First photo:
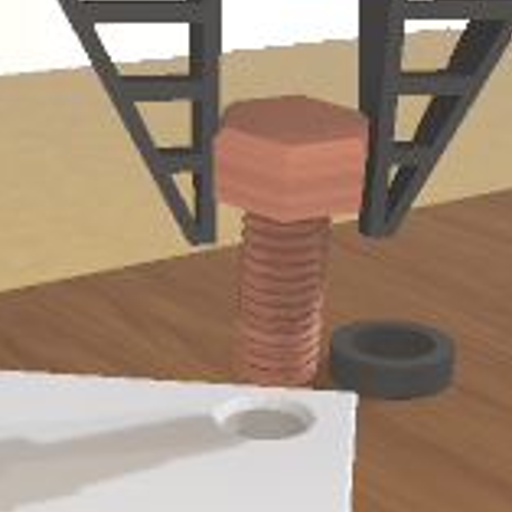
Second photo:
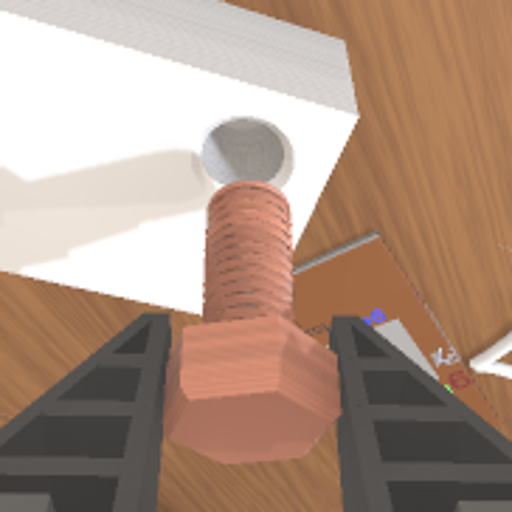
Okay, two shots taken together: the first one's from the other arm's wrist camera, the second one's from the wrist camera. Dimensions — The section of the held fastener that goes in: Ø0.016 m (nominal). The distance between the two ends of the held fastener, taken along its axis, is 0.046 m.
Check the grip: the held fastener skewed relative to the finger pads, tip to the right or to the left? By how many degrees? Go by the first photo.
0°

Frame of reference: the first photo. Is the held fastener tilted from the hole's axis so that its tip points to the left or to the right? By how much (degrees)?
2° left

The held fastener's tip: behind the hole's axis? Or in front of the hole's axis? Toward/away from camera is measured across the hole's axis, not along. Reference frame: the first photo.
in front

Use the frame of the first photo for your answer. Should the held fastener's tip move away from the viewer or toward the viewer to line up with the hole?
away

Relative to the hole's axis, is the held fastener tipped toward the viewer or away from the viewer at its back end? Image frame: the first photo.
toward

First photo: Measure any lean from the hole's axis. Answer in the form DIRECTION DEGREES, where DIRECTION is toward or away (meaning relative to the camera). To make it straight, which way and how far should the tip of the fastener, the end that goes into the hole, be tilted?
toward 7
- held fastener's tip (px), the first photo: (275, 367)
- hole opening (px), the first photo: (264, 417)
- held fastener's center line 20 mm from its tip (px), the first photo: (283, 268)
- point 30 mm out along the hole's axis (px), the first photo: (269, 265)
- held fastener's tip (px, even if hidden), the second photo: (248, 209)
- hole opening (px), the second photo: (242, 161)
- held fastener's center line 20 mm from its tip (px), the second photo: (248, 293)
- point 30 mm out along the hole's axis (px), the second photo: (241, 266)
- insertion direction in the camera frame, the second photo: [0.01, -0.74, 0.68]
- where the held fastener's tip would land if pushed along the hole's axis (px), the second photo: (248, 172)
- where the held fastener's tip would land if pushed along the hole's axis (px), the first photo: (273, 422)
